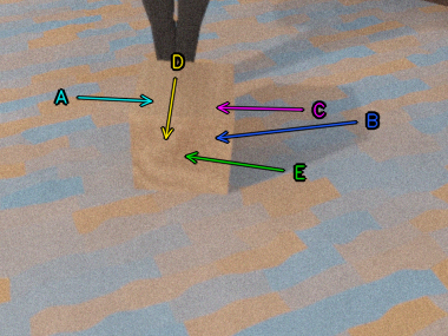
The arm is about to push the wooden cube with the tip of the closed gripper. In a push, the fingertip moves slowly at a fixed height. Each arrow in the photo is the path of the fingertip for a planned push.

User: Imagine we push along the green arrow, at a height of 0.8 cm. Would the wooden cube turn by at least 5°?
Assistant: Yes
